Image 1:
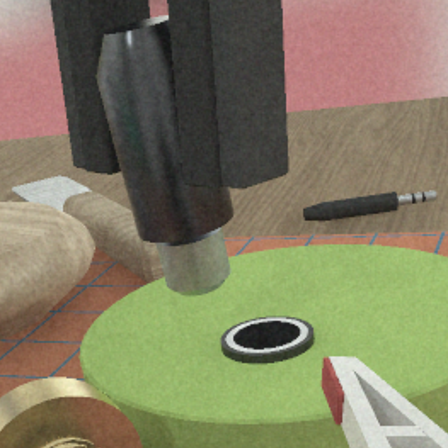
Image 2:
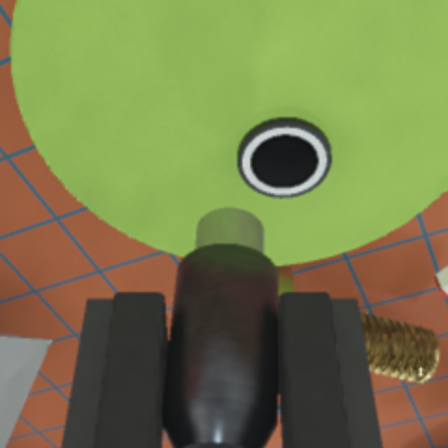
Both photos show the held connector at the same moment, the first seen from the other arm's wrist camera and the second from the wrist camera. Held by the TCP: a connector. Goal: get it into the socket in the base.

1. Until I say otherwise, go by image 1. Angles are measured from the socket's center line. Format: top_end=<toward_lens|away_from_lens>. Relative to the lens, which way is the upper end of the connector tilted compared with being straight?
top_end=toward_lens
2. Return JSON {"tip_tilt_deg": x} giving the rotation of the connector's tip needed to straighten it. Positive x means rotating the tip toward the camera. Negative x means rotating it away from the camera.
{"tip_tilt_deg": 1.9}
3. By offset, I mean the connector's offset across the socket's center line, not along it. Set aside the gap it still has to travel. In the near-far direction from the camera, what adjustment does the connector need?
Move it nearer the camera.
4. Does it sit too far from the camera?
Yes.
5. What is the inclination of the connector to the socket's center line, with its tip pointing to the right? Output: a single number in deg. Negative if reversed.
4.4
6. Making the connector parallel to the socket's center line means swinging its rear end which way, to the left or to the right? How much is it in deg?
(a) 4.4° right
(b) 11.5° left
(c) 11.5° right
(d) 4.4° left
a
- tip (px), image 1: (200, 286)
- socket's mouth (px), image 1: (266, 334)
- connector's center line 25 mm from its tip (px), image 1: (173, 170)
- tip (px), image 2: (230, 223)
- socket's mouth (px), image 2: (284, 162)
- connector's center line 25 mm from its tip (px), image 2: (224, 323)
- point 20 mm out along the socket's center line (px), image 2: (287, 228)
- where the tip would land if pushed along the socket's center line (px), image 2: (231, 186)
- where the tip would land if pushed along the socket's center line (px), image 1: (208, 336)
